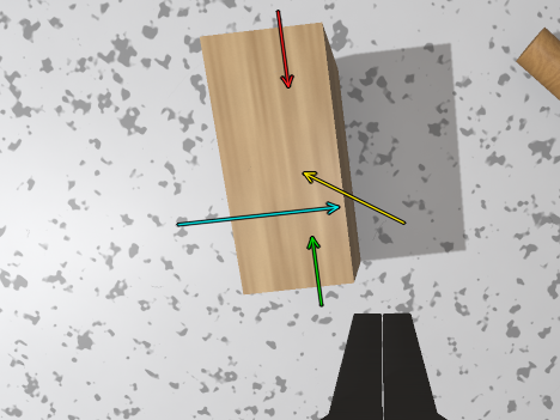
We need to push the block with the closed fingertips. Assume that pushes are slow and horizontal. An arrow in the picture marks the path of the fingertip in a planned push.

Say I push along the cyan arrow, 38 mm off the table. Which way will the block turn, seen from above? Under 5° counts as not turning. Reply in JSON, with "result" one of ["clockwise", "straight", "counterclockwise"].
{"result": "counterclockwise"}
